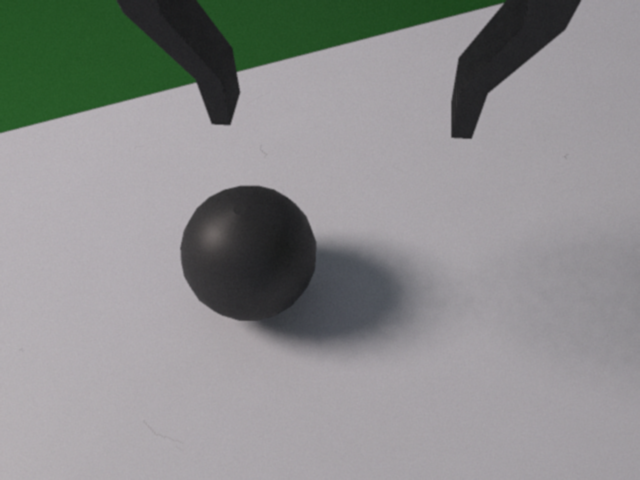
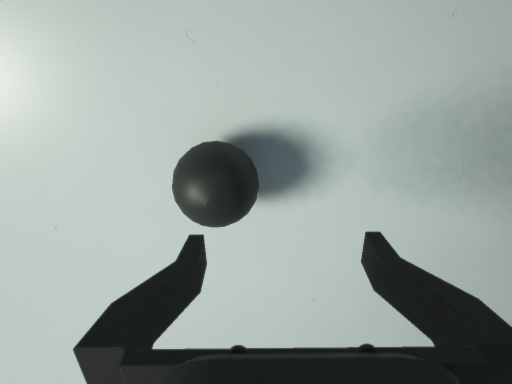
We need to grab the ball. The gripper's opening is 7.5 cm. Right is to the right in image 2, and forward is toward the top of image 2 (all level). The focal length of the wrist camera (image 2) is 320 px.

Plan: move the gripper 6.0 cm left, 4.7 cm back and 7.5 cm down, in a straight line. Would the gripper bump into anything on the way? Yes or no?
No

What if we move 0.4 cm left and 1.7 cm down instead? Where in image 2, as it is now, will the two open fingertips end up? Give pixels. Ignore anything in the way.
(202, 230) and (346, 228)

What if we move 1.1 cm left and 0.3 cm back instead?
(182, 254) and (338, 252)

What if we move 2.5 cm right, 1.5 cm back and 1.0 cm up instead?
(258, 289) and (419, 287)
